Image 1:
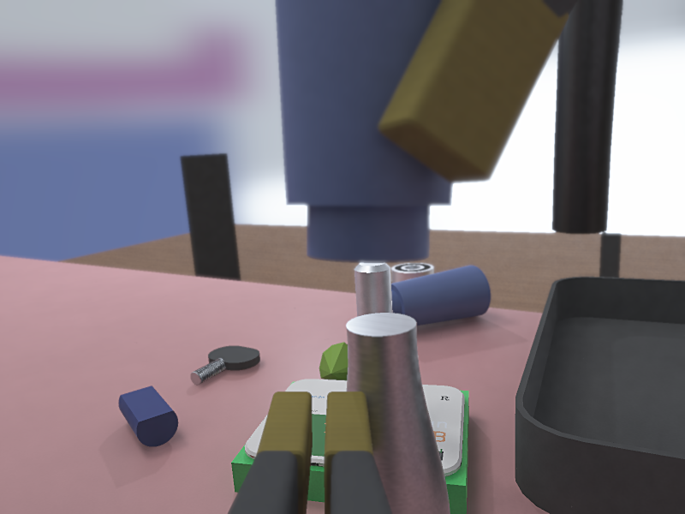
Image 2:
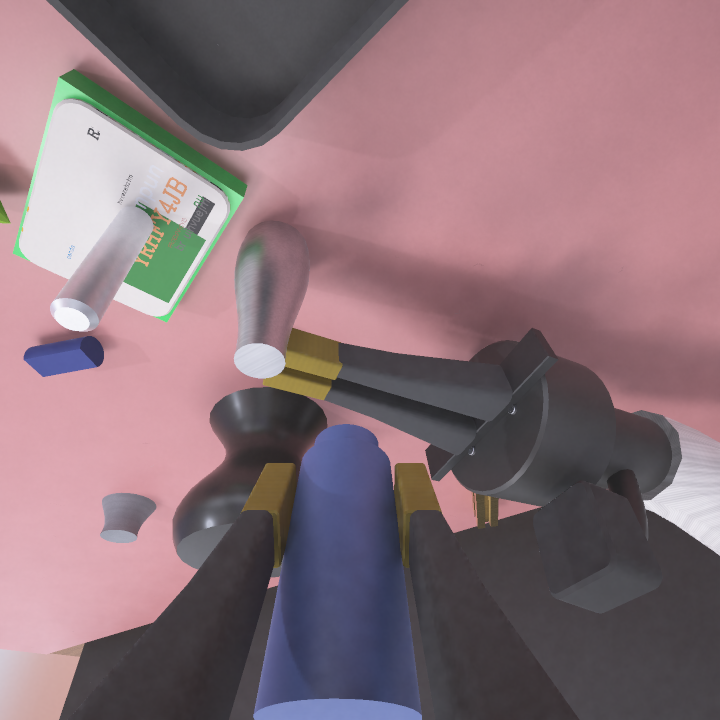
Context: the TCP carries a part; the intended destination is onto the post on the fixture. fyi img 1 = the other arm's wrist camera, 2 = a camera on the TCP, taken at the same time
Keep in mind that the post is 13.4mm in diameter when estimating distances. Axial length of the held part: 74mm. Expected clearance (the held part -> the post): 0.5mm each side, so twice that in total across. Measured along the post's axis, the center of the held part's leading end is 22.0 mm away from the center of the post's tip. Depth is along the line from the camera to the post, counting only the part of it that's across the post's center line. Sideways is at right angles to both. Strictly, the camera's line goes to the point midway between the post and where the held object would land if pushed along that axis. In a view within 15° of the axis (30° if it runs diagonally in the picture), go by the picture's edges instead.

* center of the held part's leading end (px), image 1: [367, 256]
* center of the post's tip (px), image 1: [371, 263]
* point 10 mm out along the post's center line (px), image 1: [370, 236]
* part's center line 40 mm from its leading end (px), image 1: [370, 31]
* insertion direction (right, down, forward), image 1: [0.07, 0.98, 0.21]
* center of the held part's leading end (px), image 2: [346, 444]
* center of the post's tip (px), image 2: [72, 319]
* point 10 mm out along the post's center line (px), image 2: [57, 341]
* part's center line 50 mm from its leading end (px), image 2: [341, 597]
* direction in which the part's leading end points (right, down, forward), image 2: [0.00, -0.64, 0.77]
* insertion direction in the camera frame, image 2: [-0.06, -0.71, 0.70]
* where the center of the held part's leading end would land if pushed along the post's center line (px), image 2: [344, 396]
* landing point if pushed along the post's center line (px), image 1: [373, 367]

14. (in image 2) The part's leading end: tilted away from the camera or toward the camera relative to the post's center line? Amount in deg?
away, 4°

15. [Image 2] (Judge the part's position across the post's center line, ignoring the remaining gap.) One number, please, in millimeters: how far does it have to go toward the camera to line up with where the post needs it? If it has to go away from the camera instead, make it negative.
+10.4 mm

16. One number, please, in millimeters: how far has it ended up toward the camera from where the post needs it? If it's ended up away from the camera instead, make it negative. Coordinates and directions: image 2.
-10.4 mm

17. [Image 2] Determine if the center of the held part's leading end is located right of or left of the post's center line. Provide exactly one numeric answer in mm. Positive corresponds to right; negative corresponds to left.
92.6

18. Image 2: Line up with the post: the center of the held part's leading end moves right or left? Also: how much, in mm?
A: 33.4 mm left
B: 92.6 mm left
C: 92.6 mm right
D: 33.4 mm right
B

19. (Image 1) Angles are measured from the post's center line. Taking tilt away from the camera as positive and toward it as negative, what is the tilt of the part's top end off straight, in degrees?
+6°
